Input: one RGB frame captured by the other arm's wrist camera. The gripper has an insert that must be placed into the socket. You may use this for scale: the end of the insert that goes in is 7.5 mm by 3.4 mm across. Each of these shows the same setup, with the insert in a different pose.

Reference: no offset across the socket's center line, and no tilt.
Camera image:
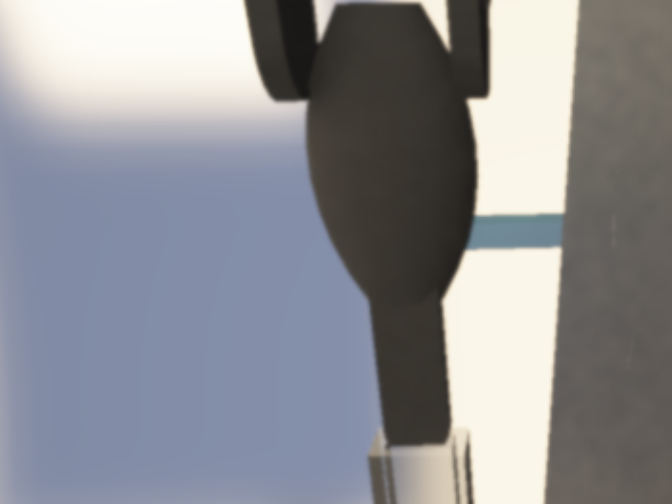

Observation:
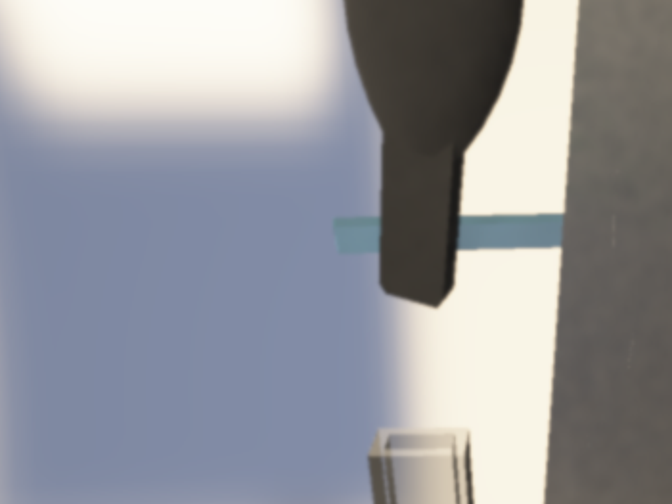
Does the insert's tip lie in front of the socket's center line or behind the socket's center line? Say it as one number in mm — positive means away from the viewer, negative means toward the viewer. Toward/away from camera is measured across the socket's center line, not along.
1
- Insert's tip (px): (416, 295)
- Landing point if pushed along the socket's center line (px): (429, 435)

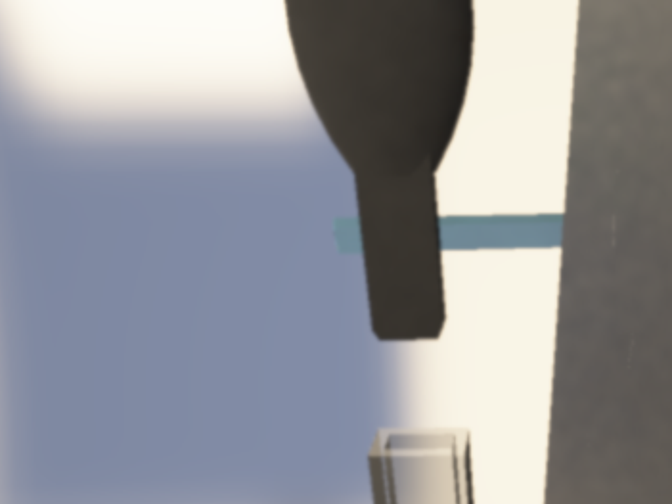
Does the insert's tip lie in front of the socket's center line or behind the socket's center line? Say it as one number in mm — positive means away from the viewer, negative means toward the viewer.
-3
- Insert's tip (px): (410, 335)
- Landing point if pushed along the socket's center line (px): (422, 454)
